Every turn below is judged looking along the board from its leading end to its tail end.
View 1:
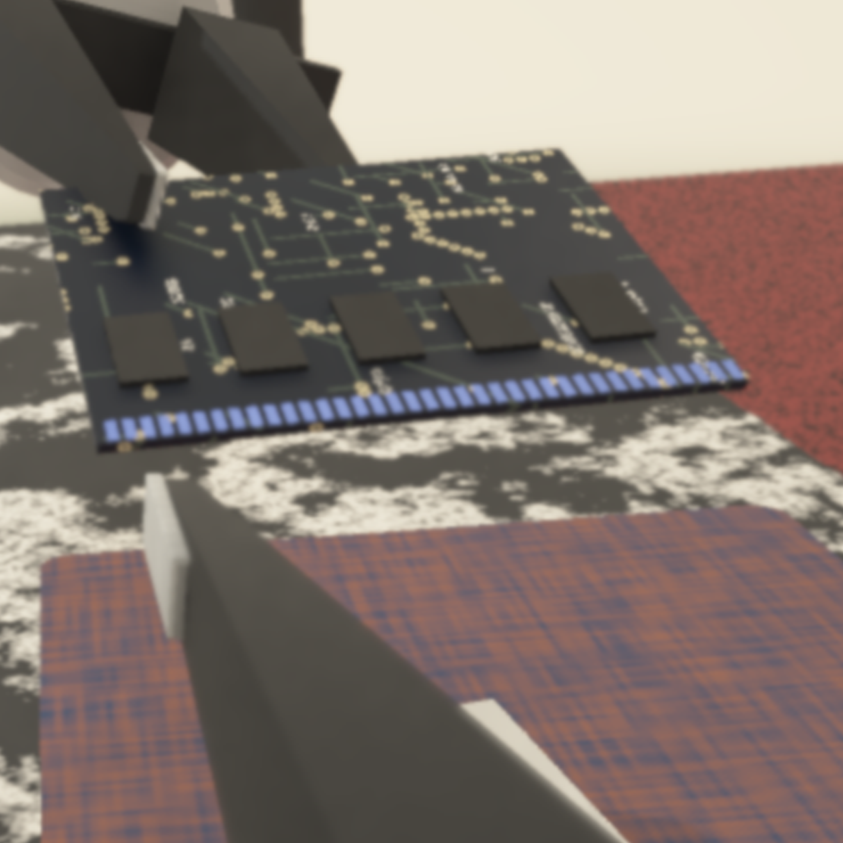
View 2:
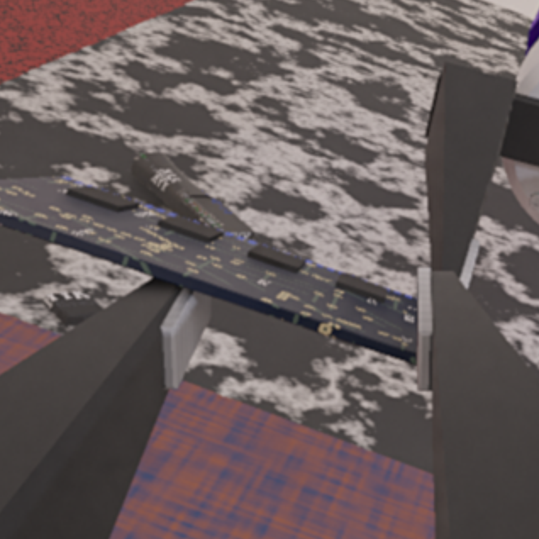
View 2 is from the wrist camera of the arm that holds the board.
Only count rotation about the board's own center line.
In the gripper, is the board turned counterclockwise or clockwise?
Counterclockwise
